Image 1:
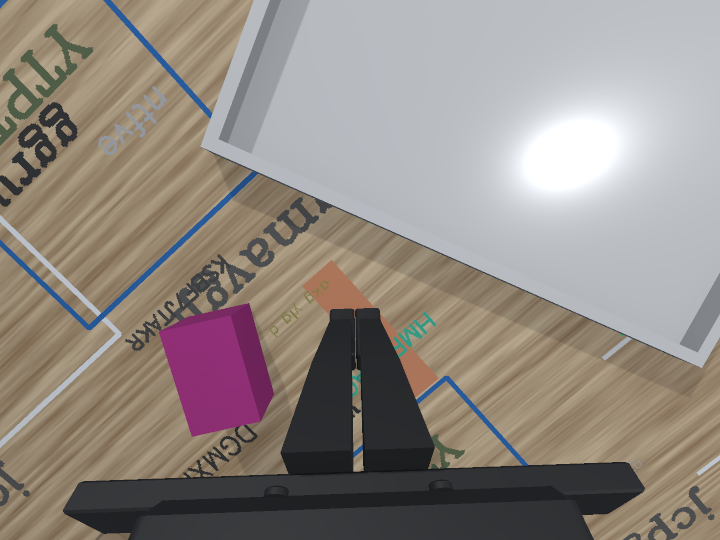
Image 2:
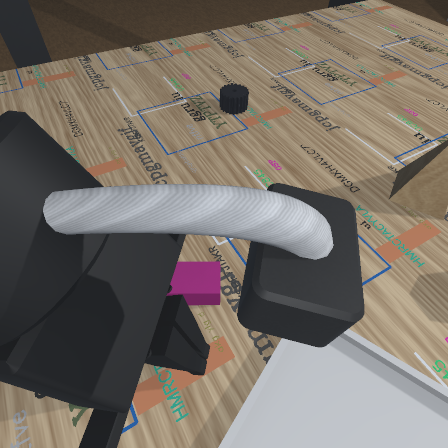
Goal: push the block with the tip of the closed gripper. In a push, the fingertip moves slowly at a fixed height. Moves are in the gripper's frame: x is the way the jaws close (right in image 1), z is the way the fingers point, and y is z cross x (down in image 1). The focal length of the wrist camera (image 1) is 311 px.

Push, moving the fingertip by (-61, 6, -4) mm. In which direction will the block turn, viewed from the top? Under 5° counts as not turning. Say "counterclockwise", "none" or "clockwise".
counterclockwise

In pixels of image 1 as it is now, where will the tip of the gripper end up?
(196, 339)

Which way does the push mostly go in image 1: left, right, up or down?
left

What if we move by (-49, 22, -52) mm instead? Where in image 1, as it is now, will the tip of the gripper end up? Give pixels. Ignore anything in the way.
(193, 501)

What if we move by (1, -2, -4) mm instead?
(357, 319)

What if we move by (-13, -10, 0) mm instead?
(319, 298)

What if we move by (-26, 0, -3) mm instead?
(285, 325)

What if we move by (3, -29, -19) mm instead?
(365, 295)
